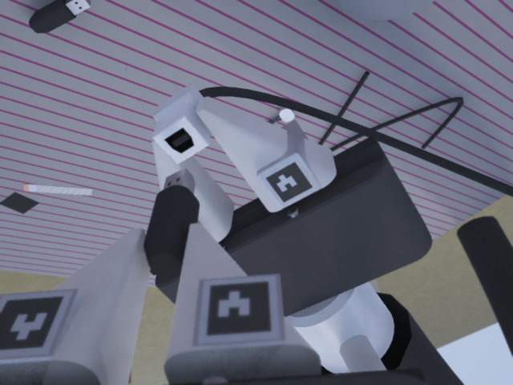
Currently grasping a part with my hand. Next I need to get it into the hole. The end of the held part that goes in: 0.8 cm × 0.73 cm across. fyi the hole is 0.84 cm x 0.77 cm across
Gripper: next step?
Twist the part 4 deg counterclockwise, as seen from its tail end. Move the part 3 mm left and 8 mm toward the camera. Then slide it straight in.
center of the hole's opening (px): [180, 141]
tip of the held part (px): [182, 179]
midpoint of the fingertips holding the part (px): [170, 240]
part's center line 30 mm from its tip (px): [170, 240]
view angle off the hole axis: 32 deg
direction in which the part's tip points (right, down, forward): [-0.02, -0.60, 0.80]
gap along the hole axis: 10 mm
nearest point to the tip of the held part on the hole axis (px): [177, 156]
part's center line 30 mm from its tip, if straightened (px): [169, 241]
